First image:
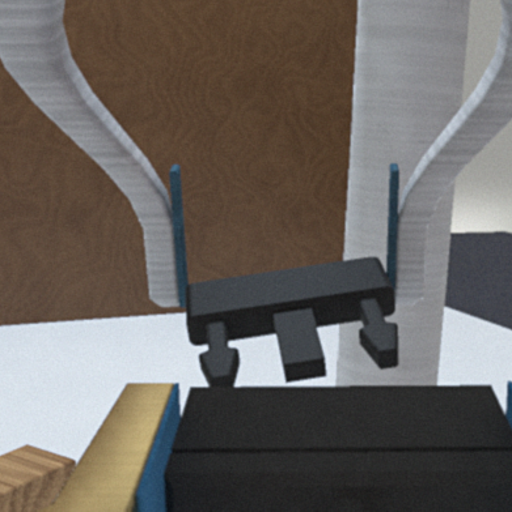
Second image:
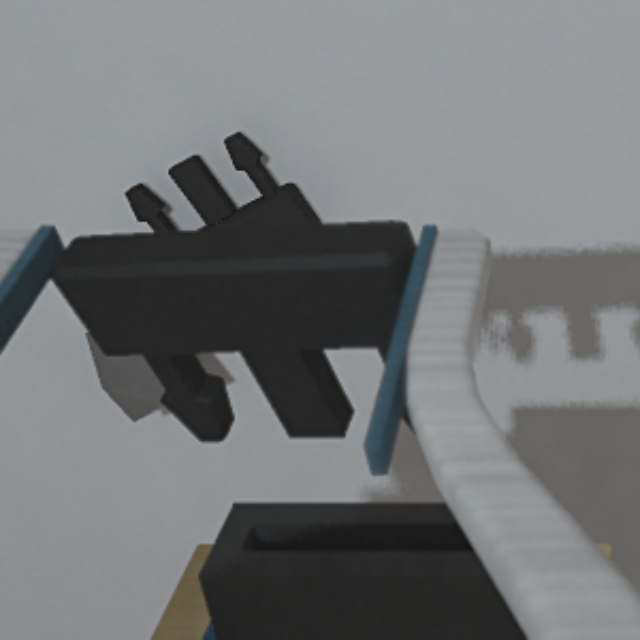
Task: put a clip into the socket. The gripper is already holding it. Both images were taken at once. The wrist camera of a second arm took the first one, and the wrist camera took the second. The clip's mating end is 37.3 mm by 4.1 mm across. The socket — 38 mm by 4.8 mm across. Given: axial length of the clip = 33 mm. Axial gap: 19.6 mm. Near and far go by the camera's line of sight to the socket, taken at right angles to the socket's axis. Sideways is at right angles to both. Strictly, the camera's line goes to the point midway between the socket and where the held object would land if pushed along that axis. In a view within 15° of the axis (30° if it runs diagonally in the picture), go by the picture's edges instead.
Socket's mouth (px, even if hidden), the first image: [340, 424]
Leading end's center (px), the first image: [305, 372]
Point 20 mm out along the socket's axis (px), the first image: [336, 370]
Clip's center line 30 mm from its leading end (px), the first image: [285, 288]
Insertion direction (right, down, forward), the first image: [0.00, 0.23, -0.97]
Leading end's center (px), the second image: [323, 427]
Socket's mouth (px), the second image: [384, 537]
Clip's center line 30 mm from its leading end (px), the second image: [233, 261]
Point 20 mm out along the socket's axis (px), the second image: [365, 425]
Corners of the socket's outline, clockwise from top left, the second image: [252, 524], [524, 524], [520, 551], [239, 551]
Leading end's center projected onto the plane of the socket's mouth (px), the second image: [344, 537]
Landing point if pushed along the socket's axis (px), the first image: [305, 424]
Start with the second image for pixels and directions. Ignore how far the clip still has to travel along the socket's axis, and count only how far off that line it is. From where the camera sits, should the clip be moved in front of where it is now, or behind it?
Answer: in front
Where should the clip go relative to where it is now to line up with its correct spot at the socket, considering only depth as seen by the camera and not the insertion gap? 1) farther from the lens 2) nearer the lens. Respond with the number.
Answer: 2
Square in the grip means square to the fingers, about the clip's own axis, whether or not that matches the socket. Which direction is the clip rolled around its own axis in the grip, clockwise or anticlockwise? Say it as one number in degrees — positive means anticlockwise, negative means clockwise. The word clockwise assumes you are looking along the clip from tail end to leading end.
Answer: -4.9
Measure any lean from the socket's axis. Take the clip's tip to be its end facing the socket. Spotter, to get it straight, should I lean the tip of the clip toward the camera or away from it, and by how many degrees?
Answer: Toward the camera, 7.4°
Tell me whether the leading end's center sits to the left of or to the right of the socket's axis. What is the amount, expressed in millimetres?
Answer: Left, 5.1 mm
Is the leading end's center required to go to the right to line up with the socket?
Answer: Yes
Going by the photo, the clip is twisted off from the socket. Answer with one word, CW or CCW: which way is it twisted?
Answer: CW
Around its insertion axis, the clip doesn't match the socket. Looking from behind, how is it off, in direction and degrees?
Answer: Clockwise by 5.7°
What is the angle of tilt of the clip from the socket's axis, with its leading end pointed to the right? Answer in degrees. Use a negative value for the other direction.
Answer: 11.6
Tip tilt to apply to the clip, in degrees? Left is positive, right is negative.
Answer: +11.6°
